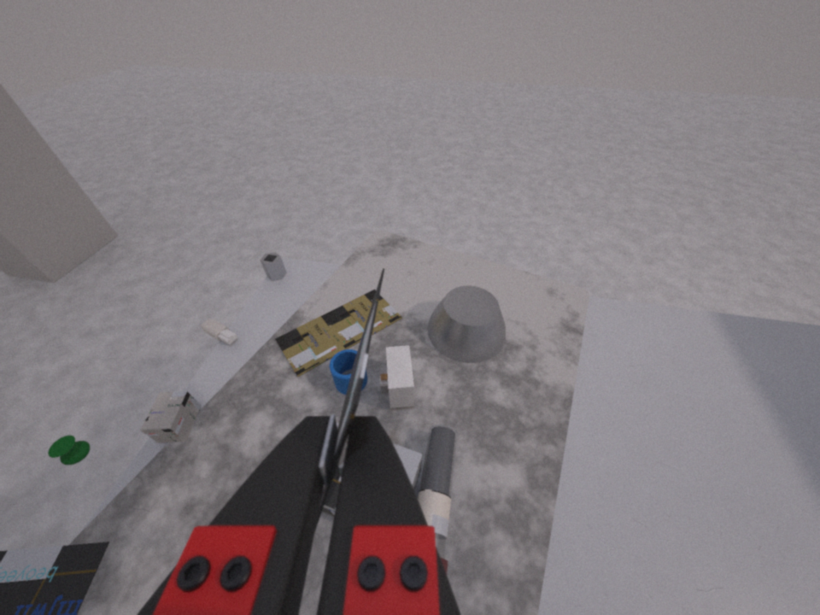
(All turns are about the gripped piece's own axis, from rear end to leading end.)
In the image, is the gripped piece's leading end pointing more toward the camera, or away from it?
Away
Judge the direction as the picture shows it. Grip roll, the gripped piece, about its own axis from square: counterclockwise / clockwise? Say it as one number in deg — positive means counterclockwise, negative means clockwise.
-18
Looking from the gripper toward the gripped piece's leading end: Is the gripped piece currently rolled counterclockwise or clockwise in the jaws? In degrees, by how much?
Clockwise, 18°
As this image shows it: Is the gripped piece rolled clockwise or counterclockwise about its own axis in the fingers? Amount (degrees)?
Clockwise, 18°
